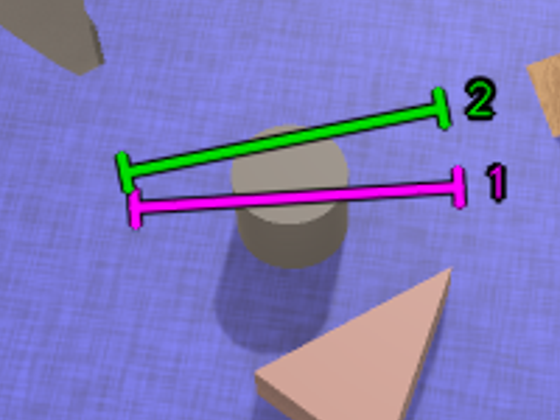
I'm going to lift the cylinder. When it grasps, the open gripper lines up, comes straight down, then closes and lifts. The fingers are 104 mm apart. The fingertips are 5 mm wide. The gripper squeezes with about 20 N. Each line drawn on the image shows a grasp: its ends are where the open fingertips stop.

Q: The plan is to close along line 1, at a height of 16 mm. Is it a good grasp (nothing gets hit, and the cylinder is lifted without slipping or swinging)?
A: Yes
